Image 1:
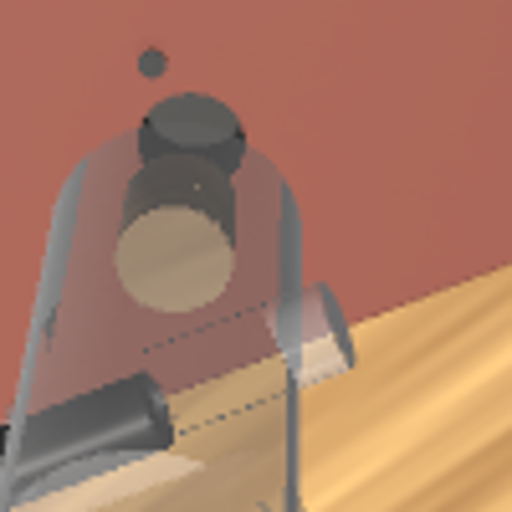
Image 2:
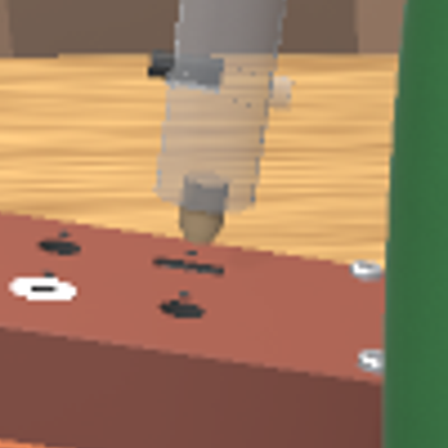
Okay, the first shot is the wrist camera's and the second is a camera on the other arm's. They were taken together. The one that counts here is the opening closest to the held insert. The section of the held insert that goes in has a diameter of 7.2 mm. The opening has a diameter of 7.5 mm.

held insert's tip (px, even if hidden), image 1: (182, 185)
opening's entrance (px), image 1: (191, 142)
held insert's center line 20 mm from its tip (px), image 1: (165, 342)
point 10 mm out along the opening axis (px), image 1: (184, 209)
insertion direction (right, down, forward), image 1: [0.00, -0.29, 0.96]
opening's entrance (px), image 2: (181, 309)
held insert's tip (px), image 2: (198, 239)
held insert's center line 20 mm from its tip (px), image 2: (216, 118)
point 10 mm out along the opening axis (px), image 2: (190, 251)
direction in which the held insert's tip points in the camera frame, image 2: [-0.14, 0.93, 0.35]
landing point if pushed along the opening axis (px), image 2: (188, 305)
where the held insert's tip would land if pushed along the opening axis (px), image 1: (190, 110)
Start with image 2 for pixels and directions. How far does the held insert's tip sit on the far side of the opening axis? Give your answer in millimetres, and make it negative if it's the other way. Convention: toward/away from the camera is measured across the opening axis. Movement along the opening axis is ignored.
2
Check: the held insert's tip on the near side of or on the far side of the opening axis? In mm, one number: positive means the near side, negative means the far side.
-2
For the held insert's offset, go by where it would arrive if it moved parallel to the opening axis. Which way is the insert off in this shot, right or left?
It's off to the right.
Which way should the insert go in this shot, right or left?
It should go left.
